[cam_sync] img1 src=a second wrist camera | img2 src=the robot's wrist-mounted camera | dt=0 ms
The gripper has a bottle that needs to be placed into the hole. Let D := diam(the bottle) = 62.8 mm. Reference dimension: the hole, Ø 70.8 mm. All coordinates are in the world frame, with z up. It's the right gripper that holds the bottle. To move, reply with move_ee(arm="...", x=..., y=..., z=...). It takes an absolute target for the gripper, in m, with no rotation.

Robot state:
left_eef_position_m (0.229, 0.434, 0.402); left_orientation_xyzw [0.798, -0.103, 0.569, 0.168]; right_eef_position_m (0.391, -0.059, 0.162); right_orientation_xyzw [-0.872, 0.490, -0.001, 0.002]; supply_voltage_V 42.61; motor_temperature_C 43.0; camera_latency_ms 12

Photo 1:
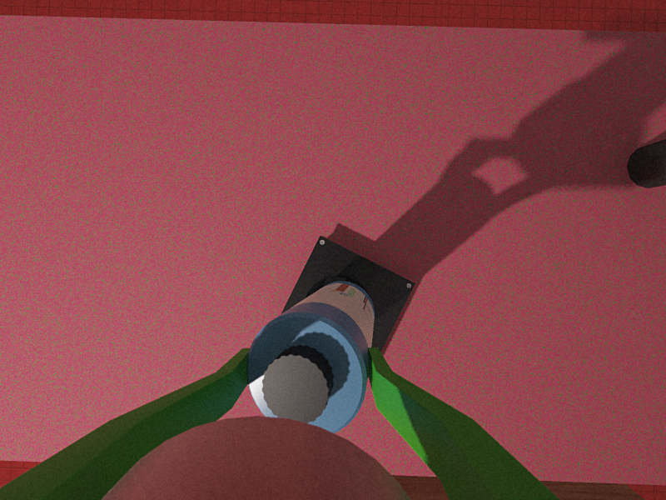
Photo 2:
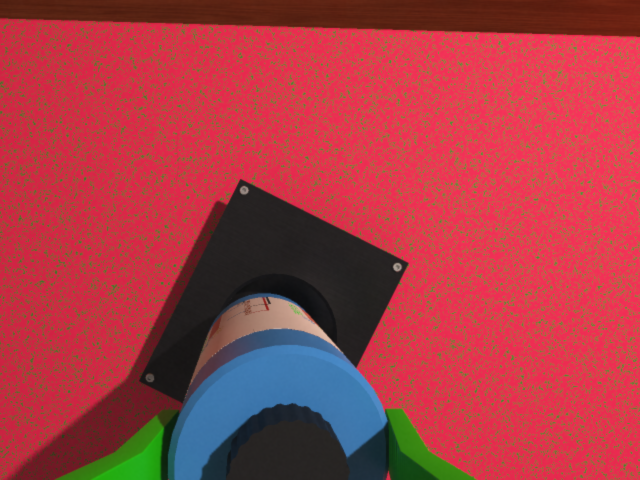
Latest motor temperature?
43.0 C
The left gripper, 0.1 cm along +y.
move_ee(arm="left", x=0.229, y=0.435, z=0.402)
